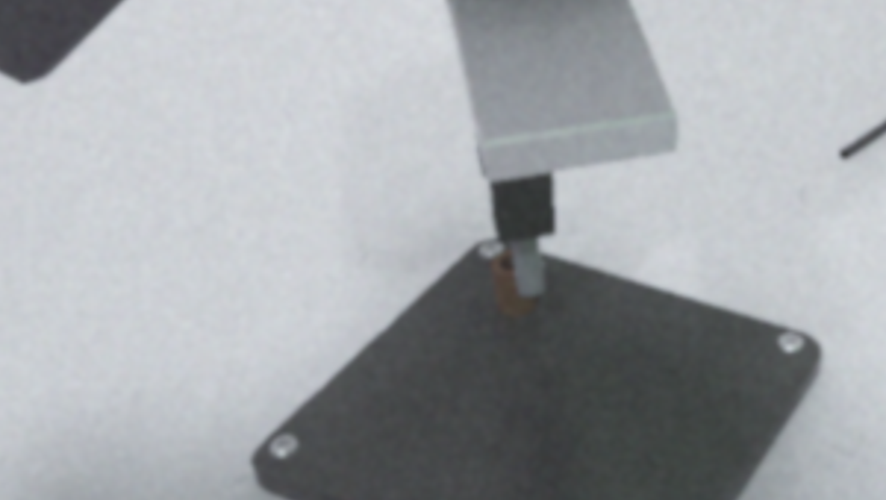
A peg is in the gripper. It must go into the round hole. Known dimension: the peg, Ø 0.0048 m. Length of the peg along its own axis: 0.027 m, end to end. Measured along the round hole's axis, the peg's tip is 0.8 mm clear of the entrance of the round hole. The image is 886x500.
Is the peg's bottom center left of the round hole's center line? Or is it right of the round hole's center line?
right
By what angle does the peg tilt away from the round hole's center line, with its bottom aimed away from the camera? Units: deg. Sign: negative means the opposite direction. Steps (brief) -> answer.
Bottom at (532, 290)
10 mm back along its center line: (524, 236)
If it were straight, that would be at (527, 243)
The difference has a component of 9.7 px farther from the camera
At about 3.42 px/mm, that's 9.7 / 3.42 = 2.8 mm
Its top leans asin(2.8 / 10) = 16° that way, so its bottom points closer to the camera
Answer: -16
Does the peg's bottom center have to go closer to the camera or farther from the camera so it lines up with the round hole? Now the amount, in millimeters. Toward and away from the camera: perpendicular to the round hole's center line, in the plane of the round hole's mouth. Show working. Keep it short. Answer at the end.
Bottom at (532, 290), round hole at (513, 262)
Gap along the axis ≈ 0.8 mm
Pushed straight in, it lands at (532, 294)
Its miss has a component of 34.0 px closer to the camera
Scale that way ≈ 3.43 px/mm
Offset = 34.0 / 3.43 = 9.9 mm
Answer: farther, 9.9 mm
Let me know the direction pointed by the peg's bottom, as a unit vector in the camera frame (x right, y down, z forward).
[0.09, 0.96, 0.27]
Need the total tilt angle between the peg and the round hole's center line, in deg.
17 degrees
